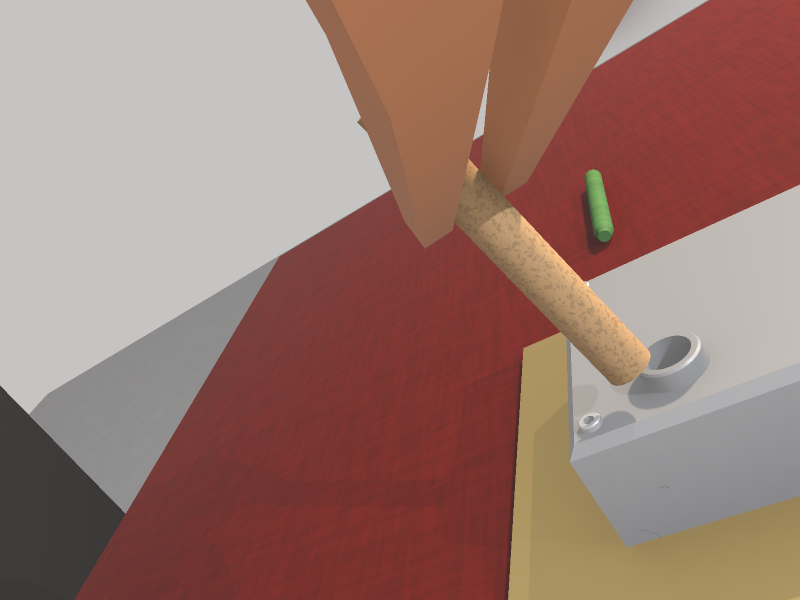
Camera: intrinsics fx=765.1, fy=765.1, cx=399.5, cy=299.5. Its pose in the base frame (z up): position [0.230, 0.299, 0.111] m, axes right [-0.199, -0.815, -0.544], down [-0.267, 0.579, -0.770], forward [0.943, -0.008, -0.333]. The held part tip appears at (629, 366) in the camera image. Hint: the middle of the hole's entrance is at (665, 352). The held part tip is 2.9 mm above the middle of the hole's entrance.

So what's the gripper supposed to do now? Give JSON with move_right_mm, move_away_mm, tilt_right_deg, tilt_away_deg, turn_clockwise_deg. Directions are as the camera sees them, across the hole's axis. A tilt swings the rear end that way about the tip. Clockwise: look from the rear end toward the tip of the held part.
{"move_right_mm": 6.7, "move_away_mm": 3.2, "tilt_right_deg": 11, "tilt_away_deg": -3, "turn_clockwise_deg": 0}
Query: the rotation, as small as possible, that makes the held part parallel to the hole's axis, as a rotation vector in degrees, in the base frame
[10, -6, 0]
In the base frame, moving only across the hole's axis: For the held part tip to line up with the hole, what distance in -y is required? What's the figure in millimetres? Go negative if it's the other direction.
+7
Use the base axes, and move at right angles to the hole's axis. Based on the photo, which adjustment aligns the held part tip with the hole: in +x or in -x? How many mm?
+x, 1 mm
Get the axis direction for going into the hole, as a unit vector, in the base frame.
[0.00, 0.00, -1.00]
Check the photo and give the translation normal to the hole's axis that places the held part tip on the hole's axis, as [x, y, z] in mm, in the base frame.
[1.4, -7.3, 0.0]
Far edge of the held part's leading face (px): (624, 355)
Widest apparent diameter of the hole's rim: 53 px
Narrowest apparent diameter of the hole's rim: 28 px
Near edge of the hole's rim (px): (673, 364)
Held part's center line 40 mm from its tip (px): (476, 206)
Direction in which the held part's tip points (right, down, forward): [0.70, 0.68, 0.23]
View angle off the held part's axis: 61°
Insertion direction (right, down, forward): [0.54, 0.77, 0.33]
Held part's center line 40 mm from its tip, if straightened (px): (517, 179)
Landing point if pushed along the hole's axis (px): (636, 378)
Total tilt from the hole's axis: 12°
